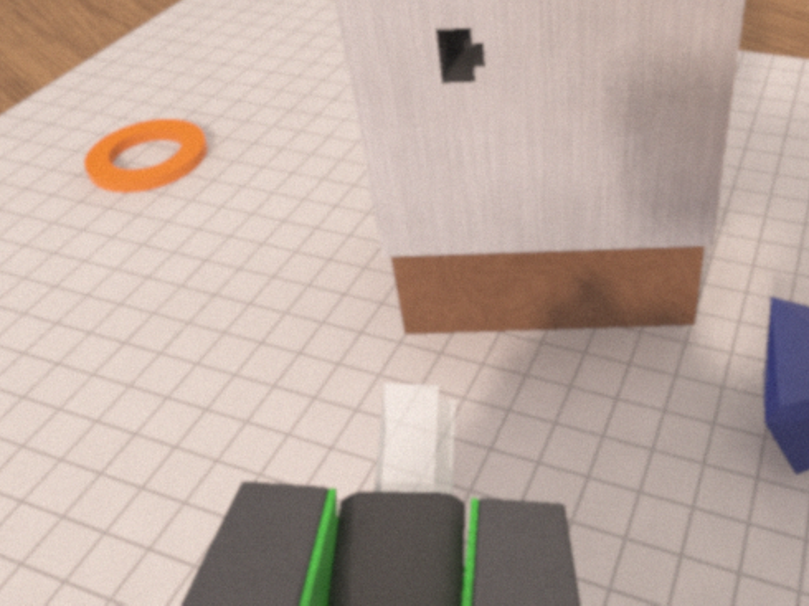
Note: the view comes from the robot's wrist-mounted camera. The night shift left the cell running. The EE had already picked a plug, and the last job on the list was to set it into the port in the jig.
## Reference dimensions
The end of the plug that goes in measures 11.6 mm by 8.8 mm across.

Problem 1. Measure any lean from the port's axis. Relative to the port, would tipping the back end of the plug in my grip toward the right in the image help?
No
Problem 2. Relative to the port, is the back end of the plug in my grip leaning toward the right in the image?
Yes
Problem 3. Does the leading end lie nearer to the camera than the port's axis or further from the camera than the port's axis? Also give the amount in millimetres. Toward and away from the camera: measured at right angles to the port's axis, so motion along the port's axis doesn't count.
7.3 mm further
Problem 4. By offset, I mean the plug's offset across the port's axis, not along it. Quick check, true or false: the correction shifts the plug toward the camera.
True
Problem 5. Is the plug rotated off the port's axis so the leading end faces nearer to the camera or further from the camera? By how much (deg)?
8 degrees nearer
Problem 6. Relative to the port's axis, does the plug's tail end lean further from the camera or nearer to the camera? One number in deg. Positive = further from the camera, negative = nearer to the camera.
8
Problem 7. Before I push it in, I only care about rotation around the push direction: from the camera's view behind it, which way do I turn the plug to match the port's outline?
Counterclockwise
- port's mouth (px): (456, 56)
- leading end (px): (411, 408)
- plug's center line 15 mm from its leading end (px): (403, 522)
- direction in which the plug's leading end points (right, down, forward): [-0.03, -0.73, 0.69]
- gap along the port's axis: 81.9 mm
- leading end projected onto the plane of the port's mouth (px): (451, 88)
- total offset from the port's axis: 7.3 mm
